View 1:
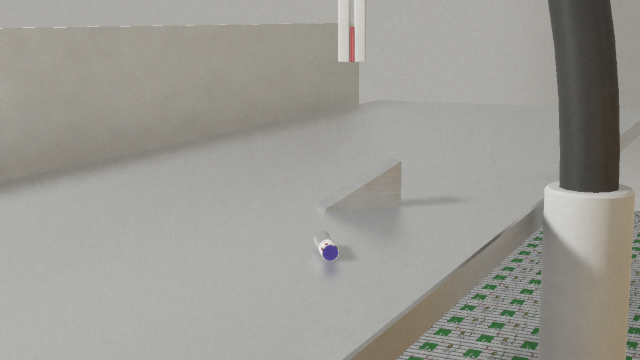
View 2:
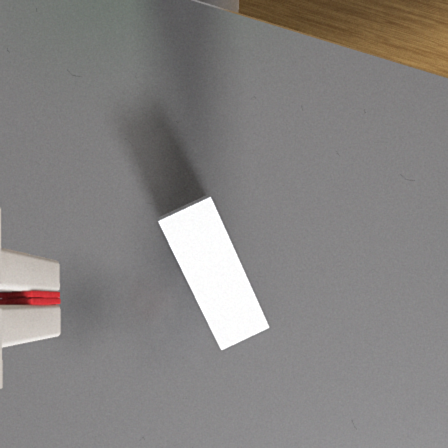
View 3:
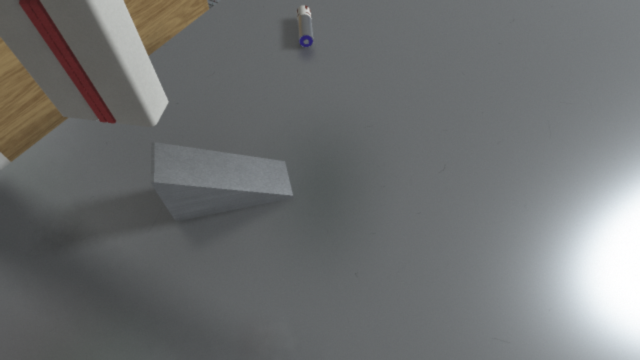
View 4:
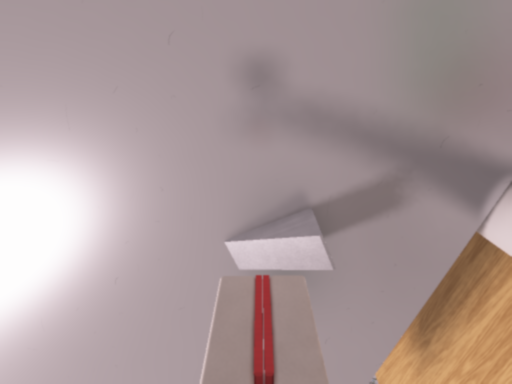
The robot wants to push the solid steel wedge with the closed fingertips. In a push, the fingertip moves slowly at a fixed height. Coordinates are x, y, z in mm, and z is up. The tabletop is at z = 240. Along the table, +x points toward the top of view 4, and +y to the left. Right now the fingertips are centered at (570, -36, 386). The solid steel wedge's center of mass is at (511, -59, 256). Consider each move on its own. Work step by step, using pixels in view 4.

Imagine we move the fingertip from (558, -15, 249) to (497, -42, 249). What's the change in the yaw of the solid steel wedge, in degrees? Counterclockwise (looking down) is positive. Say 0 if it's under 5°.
Center of mass: (288, 243)
Path: (235, 187) to (267, 253)
Looking along the push, its line passes 21 mm right of the center of mass.
Pushing on the right turns it counterclockwise.
Answer: 43

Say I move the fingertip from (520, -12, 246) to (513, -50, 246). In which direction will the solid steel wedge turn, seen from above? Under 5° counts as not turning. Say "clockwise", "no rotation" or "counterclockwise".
Center of mass: (288, 243)
Path: (232, 227) to (277, 235)
Looking along the push, its line passes 1 mm left of the center of mass.
The fingertip meets that side 56° from head-on, so it slides along it, and the force ends up right of the center of mass.
That turns it counterclockwise.
Answer: counterclockwise

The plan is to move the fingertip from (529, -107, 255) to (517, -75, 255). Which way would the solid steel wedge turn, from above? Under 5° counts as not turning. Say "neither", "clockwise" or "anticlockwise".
Center of mass: (288, 243)
Path: (348, 224) to (308, 236)
Looking along the push, its line passes 1 mm right of the center of mass.
That leaves almost no lever to turn it.
Answer: neither

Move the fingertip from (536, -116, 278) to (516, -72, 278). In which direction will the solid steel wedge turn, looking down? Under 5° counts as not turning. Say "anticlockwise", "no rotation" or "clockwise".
Center of mass: (288, 243)
Path: (369, 230) to (309, 252)
The line of the push goes through the center of mass.
That leaves almost no lever to turn it.
Answer: no rotation

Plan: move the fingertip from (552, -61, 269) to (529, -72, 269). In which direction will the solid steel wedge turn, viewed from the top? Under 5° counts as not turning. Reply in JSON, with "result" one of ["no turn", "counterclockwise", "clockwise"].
Center of mass: (288, 243)
Path: (295, 203) to (307, 232)
Looking along the push, its line passes 19 mm left of the center of mass.
Pushing on the left turns it clockwise.
Answer: {"result": "clockwise"}
